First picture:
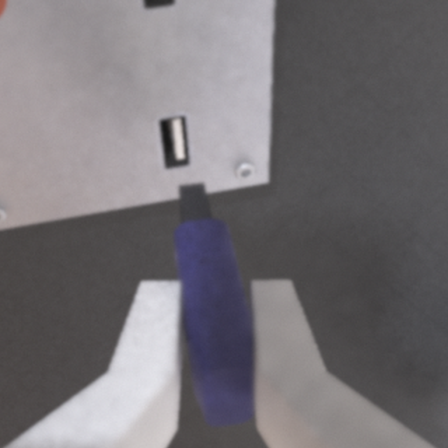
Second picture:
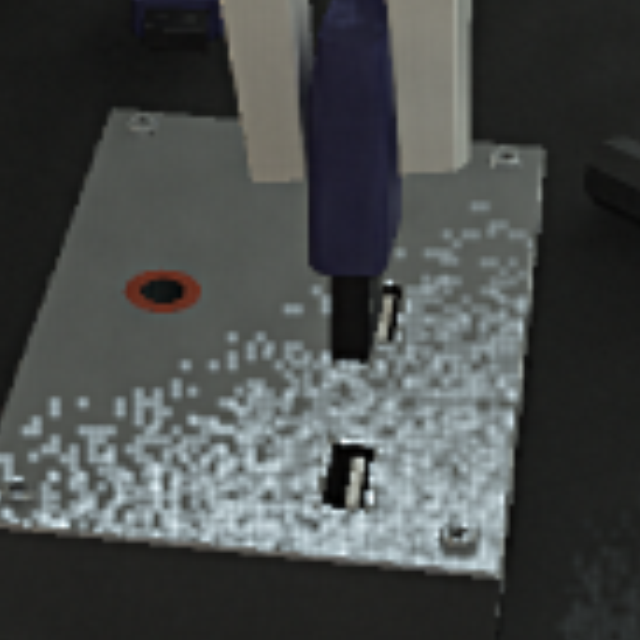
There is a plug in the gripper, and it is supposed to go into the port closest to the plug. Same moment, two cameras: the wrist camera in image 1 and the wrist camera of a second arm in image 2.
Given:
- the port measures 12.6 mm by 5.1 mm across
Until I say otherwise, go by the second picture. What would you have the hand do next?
Swing the plug's tail end 2° right and 6° closer to the camera, pivoting on its tip. Turn it 2° counterclockwise, as seen from its tail end. Move the plug 1.1 mm closer to the camera. Then guide it straight in.
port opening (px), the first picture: (174, 143)
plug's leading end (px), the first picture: (192, 210)
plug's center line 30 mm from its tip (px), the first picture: (218, 344)
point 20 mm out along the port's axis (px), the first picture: (194, 217)
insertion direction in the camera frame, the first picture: [-0.20, -0.77, 0.61]
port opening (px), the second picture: (348, 476)
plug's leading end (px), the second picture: (355, 337)
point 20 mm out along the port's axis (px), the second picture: (355, 337)
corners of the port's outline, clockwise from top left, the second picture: (332, 442), (375, 446), (364, 511), (320, 507)
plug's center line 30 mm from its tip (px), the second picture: (356, 98)
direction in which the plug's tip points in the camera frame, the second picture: [-0.01, 0.88, 0.48]
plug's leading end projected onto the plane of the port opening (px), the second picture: (349, 470)
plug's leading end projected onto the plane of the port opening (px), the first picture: (174, 138)
